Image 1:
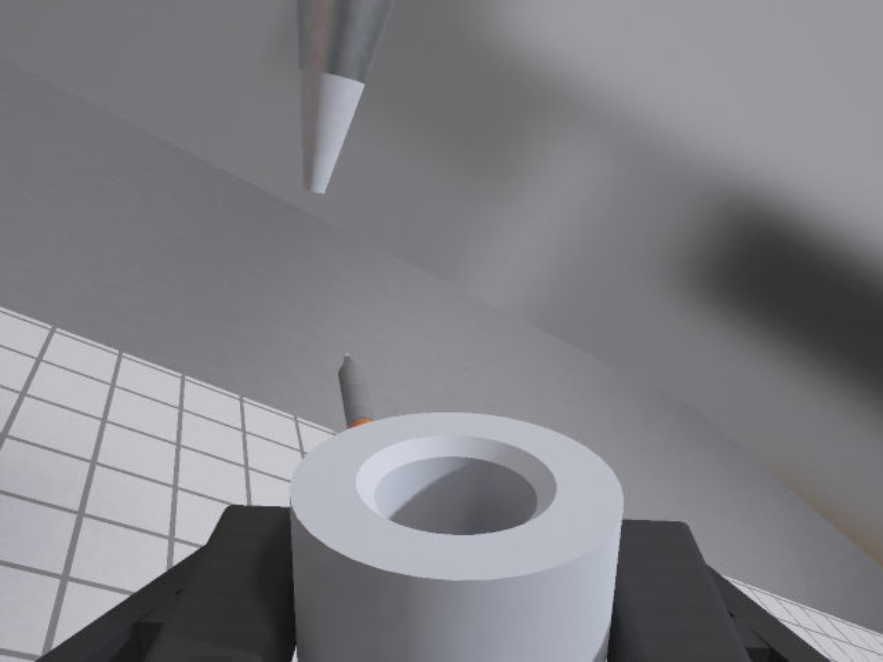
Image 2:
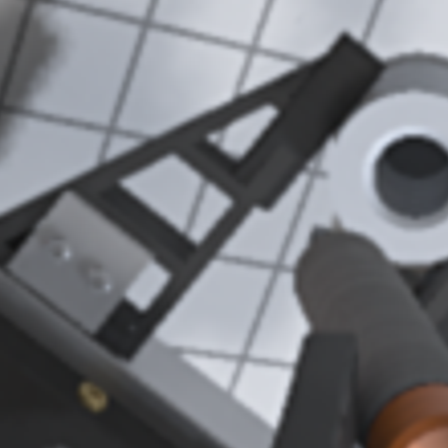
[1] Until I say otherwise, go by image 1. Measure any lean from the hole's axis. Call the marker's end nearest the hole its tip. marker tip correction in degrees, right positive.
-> 10.3
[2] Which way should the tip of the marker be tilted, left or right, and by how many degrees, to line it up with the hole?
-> Right, 10.3 degrees
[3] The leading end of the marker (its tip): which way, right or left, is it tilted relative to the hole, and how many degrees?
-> Left, 10.3°
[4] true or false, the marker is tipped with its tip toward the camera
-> true
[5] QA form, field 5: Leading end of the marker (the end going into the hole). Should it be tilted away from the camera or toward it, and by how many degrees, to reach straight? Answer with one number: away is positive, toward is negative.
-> 5.4°
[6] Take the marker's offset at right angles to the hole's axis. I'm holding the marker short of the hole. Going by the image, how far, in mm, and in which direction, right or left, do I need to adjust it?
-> 10 mm, right
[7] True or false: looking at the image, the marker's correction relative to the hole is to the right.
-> True
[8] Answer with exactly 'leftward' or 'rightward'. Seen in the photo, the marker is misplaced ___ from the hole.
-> leftward
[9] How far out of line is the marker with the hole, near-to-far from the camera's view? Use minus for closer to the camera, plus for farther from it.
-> -9 mm
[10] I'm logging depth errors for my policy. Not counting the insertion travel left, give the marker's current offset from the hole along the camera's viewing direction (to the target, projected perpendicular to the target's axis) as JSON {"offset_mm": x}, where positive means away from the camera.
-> {"offset_mm": -9}
